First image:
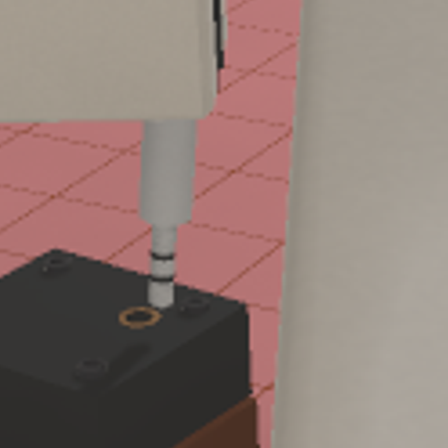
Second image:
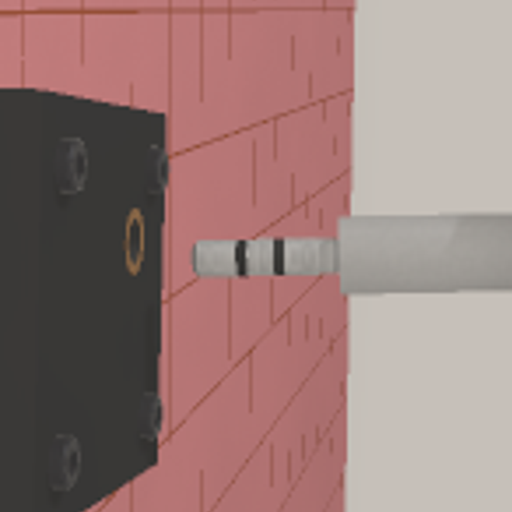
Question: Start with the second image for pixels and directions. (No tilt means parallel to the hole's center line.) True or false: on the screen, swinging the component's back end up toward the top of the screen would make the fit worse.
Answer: True

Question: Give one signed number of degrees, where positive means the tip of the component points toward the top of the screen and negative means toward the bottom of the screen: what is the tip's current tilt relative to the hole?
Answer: -4

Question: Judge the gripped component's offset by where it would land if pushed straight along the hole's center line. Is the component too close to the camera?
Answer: No.

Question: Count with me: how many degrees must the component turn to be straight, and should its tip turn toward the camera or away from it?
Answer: 5 degrees, away from the camera.

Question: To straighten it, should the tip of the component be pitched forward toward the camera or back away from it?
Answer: The tip should be pitched back away from the camera.

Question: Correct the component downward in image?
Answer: No

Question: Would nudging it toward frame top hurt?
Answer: No

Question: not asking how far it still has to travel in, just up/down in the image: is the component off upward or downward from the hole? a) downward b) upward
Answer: a
